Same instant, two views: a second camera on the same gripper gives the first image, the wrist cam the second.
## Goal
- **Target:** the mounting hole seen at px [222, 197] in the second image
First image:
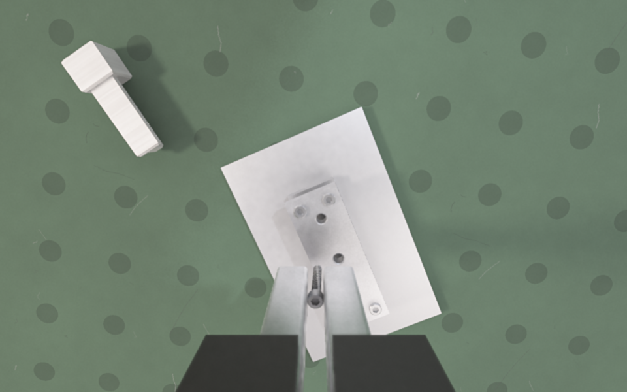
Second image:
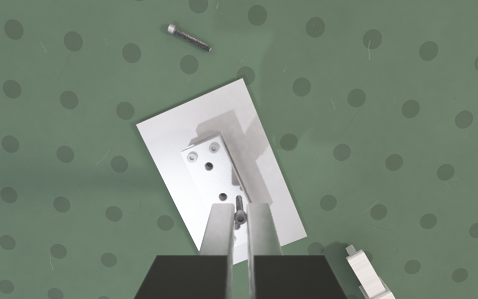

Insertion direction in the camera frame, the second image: [0.00, -0.19, 0.98]
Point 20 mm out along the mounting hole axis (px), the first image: [341, 276]
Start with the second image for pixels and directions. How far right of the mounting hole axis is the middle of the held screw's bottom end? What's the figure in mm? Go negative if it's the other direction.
9.7
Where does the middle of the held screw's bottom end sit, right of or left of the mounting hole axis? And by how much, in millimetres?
Right, 9.7 mm
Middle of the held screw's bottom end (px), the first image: [317, 268]
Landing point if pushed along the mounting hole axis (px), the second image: [238, 193]
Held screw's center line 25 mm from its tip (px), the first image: [315, 295]
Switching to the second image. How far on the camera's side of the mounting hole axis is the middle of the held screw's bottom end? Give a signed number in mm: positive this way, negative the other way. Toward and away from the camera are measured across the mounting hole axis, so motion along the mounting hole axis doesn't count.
3.1
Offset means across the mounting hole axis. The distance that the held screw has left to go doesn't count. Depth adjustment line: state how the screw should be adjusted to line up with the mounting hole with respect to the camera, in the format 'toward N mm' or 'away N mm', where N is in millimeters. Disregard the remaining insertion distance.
away 3.1 mm
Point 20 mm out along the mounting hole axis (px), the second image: [220, 210]
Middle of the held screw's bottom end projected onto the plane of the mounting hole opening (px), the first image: [317, 263]
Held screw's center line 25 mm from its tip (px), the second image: [240, 215]
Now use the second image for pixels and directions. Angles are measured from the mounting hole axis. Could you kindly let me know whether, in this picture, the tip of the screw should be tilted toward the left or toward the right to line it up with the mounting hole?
The tip should be tilted toward the right.
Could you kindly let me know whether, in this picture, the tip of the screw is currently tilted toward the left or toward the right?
The tip is tilted toward the left.
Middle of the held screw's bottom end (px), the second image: [238, 198]
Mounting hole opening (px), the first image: [338, 258]
